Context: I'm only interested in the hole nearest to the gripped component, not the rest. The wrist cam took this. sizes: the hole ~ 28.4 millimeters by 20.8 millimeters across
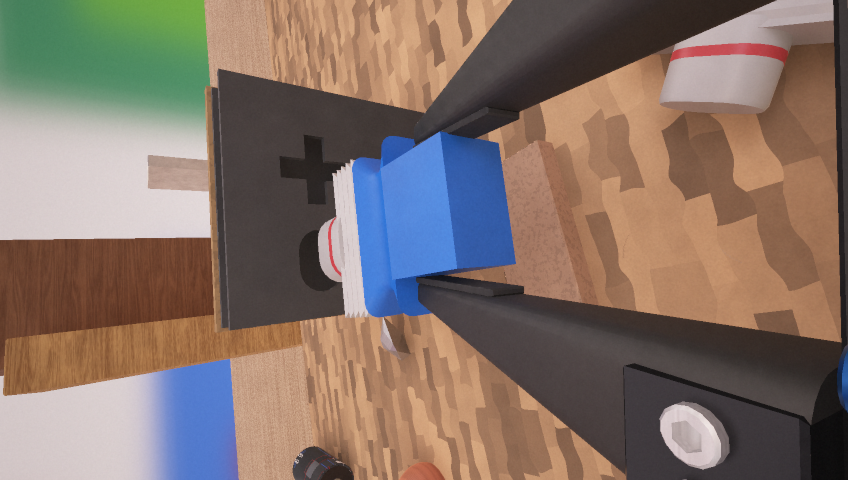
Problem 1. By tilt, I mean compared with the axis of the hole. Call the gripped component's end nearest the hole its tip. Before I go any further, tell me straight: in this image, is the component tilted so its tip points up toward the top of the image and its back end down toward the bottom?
No
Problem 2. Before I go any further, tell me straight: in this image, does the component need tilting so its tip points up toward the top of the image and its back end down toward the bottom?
Yes
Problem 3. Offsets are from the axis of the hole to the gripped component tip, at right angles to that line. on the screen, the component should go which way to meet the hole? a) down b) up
a
